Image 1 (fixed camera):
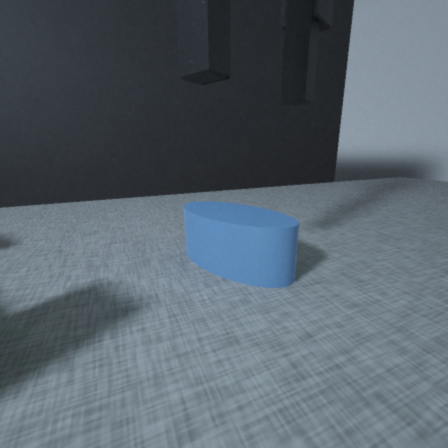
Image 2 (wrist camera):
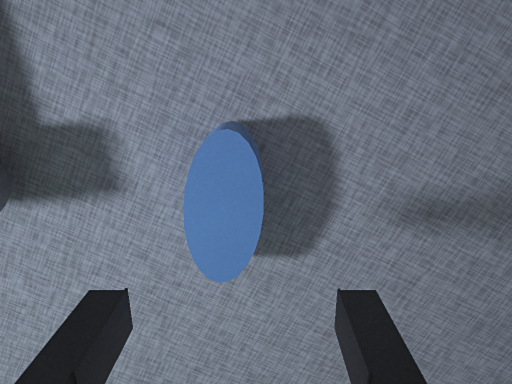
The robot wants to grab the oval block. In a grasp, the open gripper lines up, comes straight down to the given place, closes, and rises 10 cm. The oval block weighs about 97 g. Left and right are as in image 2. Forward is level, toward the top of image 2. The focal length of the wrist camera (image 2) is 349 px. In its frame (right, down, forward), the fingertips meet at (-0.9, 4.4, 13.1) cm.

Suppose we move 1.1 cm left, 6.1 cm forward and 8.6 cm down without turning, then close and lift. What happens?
It slips out as the fingers close.

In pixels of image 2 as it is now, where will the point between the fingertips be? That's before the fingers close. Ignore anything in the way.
(222, 118)

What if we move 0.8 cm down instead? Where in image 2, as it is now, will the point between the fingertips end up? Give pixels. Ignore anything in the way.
(234, 295)

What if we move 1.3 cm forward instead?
(232, 279)

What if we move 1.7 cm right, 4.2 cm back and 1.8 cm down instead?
(275, 359)
